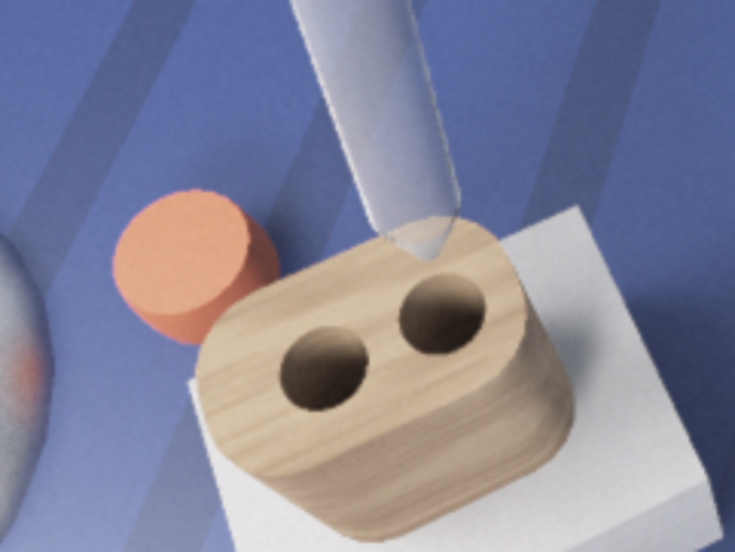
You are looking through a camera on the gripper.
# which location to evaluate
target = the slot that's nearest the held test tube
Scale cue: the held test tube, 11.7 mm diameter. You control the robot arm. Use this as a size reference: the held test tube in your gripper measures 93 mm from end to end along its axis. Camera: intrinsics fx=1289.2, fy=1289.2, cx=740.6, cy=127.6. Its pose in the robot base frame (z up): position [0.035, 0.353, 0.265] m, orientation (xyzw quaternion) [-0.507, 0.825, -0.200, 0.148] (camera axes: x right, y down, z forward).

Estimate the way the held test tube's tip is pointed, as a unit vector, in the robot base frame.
[-0.14, 0.13, -0.98]
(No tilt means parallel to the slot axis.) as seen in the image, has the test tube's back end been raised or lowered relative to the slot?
it's been raised.
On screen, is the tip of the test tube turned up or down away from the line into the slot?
down
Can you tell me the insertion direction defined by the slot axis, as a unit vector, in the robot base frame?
[0.00, 0.00, -1.00]
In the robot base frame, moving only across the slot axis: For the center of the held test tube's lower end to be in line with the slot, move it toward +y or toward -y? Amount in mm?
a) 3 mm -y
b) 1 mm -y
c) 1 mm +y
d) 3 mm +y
d
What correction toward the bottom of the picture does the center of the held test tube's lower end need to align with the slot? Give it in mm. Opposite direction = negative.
4
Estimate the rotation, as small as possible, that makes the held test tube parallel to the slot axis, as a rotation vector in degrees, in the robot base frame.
[-8, -8, 0]
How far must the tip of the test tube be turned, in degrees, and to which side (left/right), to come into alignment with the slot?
3 degrees, right
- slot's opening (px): [442, 313]
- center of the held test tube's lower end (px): [429, 252]
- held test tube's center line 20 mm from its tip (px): [401, 161]
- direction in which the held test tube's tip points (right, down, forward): [-0.02, 0.63, 0.77]
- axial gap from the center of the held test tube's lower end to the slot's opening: 13 mm
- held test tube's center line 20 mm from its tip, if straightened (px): [387, 186]
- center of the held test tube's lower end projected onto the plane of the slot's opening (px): [452, 288]
